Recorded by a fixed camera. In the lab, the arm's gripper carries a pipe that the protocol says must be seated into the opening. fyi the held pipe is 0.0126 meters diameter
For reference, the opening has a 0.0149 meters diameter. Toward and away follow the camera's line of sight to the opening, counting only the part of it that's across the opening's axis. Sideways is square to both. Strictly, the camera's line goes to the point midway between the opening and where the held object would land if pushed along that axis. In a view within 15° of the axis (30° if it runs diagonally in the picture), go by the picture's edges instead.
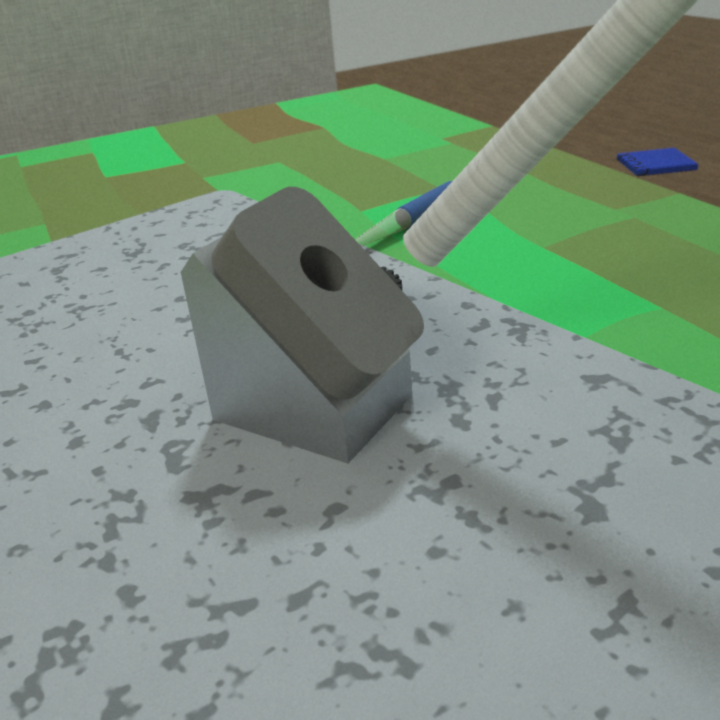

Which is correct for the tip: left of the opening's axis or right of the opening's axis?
Right

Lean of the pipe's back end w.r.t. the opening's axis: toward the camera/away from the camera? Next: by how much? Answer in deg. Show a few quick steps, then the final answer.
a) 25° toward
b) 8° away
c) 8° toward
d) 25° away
Tip at (421, 249)
50 mm back along its center line: (549, 114)
If it were straight, that would be at (544, 125)
The difference has a component of 13.3 px away from the camera
At about 1.86 px/mm, that's 13.3 / 1.86 = 7.2 mm
Its back end leans asin(7.2 / 50) = 8° that way, so its tip points toward the camera
Final answer: b

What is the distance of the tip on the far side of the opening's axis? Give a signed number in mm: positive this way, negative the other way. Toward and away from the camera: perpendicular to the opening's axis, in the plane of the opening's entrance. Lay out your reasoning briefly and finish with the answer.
Tip at (421, 249), opening at (324, 268)
Gap along the axis ≈ 12.2 mm
Pushed straight in, it lands at (397, 273)
Its miss has a component of 45.6 px away from the camera
Scale that way ≈ 2.32 px/mm
Offset = 45.6 / 2.32 = 19.7 mm
Final answer: 19.7

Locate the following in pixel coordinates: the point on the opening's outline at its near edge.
(311, 281)

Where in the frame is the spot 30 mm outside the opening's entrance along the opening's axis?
(384, 198)

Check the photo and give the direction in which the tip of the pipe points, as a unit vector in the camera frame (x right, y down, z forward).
[-0.57, 0.56, 0.60]

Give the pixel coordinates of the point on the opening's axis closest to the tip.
(347, 241)
